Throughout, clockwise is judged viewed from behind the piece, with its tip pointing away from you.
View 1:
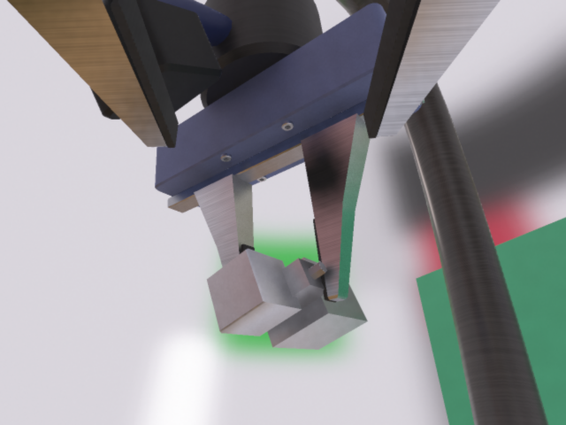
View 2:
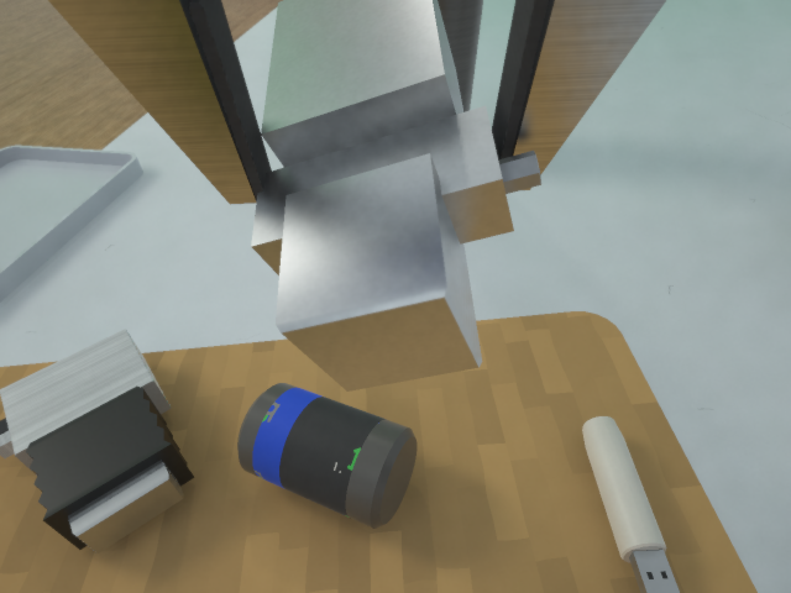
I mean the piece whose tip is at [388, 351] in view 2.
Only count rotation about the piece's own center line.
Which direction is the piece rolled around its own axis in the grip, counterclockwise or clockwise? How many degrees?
Clockwise, 18°

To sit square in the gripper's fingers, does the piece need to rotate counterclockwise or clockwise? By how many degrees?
Counterclockwise, 18°
